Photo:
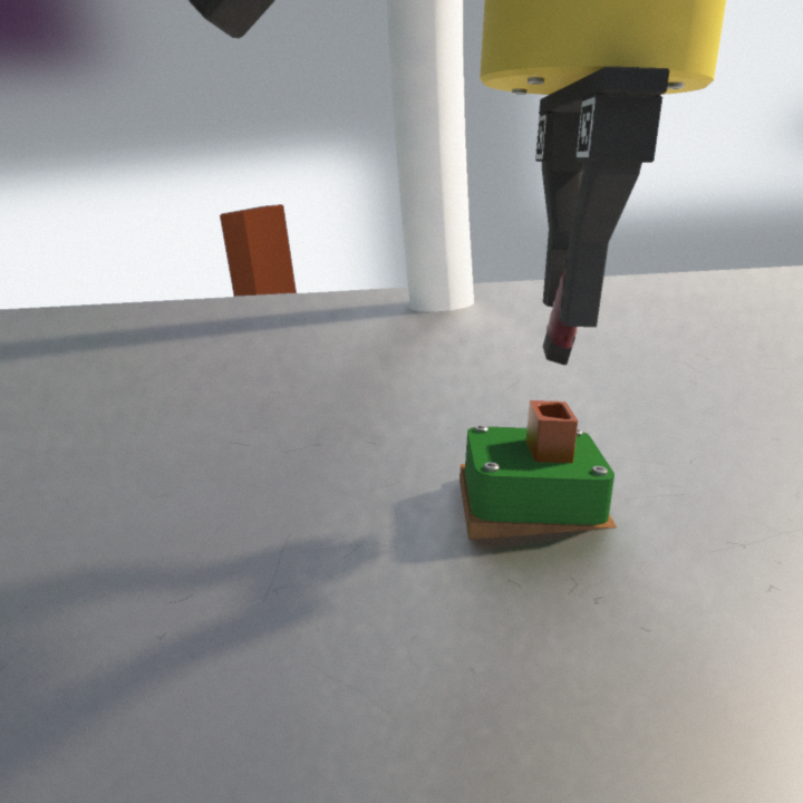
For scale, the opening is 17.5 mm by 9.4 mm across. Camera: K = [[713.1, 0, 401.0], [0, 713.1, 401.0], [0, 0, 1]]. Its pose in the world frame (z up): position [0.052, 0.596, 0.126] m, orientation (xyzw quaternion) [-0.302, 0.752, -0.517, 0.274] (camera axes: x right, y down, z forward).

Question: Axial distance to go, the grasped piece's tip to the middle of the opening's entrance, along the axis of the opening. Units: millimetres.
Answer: 18.9 mm

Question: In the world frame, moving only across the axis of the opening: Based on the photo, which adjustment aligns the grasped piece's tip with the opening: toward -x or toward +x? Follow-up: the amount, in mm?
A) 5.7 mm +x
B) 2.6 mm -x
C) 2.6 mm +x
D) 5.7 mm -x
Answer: D

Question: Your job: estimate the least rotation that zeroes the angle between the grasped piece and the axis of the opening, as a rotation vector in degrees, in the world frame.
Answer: [4, 14, 2]

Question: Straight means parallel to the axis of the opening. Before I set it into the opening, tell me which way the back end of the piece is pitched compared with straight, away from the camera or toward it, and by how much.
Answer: Toward the camera by 11°

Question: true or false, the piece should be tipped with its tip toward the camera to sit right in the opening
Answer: true

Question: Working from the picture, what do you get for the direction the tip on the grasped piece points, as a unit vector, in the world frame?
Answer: [0.34, 0.03, -0.94]

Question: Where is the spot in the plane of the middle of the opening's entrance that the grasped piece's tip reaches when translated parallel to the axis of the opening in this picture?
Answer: (548, 403)

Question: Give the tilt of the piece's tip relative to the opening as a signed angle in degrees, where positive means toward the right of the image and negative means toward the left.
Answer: -10°

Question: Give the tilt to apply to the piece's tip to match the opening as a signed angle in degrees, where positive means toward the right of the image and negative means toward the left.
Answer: +10°

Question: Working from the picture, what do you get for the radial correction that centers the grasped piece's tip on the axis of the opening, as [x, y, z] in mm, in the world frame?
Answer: [-5.7, 5.2, 0.0]

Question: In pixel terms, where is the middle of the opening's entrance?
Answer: (552, 410)

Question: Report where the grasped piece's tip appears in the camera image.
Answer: (553, 354)

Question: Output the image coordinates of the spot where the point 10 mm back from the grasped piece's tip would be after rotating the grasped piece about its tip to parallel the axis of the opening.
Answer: (556, 327)

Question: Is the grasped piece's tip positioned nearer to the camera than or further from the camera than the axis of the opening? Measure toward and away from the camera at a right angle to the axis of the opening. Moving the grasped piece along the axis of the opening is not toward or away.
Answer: further

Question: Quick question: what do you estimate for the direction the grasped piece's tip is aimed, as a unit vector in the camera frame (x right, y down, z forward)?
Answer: [-0.15, 0.84, 0.52]

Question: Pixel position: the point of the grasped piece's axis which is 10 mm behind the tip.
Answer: (561, 330)
